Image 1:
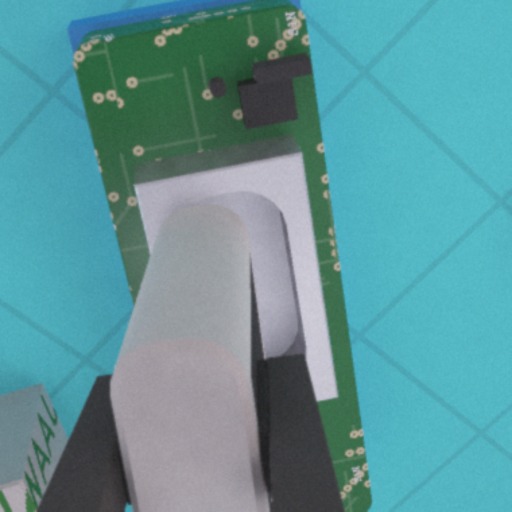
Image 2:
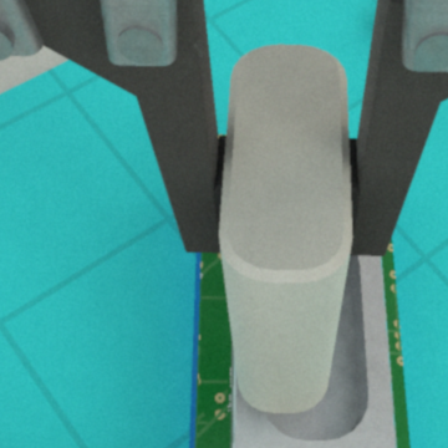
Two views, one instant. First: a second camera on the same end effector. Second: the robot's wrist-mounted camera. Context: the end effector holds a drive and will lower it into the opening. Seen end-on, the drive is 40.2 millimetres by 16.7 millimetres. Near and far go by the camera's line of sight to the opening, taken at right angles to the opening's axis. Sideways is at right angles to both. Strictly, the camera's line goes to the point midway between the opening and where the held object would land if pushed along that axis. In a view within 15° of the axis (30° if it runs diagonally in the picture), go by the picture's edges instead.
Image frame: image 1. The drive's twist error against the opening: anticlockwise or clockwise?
The twist error is clockwise.
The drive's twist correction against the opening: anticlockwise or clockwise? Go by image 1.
The twist correction is anticlockwise.
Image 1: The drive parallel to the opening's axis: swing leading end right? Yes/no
no
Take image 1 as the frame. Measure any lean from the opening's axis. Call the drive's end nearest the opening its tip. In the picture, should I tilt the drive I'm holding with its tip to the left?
Yes
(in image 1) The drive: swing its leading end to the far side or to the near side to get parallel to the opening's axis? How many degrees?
near side, 5.9 degrees
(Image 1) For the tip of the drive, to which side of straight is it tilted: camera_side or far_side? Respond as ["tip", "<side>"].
["tip", "far_side"]
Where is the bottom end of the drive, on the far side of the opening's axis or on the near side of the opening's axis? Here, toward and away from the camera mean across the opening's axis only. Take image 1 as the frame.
near side
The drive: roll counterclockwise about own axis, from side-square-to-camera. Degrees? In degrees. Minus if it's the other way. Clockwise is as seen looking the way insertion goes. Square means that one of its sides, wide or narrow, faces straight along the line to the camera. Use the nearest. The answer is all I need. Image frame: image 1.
+13.0
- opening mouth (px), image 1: (243, 299)
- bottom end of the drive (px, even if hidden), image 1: (213, 305)
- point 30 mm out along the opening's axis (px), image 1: (265, 401)
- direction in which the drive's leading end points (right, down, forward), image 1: [0.02, -0.25, 0.97]
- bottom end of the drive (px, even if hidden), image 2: (284, 314)
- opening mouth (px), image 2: (311, 326)
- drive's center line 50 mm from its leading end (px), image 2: (287, 148)
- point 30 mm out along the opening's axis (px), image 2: (339, 263)
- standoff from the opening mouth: 2.4 mm
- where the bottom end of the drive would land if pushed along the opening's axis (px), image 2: (282, 318)
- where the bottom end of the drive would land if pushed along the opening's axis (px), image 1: (212, 298)
